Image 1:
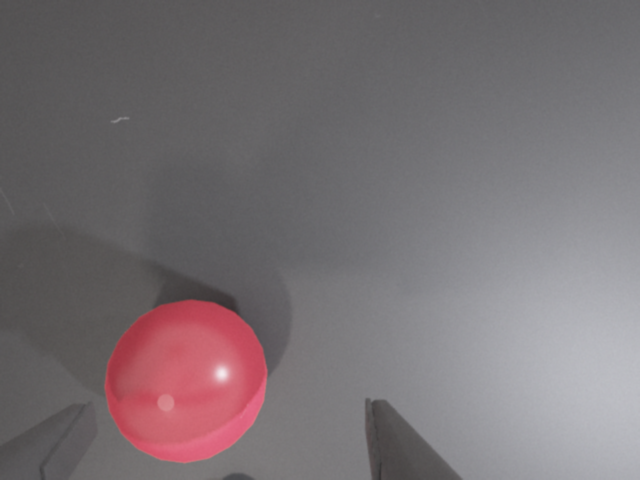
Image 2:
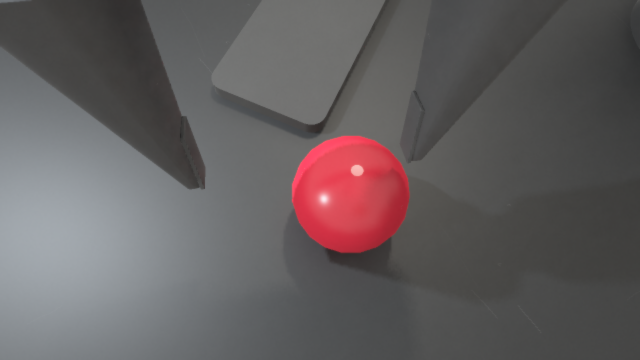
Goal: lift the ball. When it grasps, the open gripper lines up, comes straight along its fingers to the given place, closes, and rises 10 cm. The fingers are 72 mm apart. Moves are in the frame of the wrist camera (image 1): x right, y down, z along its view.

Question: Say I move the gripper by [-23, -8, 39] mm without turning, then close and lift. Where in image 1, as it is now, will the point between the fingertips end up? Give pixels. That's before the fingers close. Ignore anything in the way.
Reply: [182, 355]

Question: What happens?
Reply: It's held firmly, and lifts cleanly.
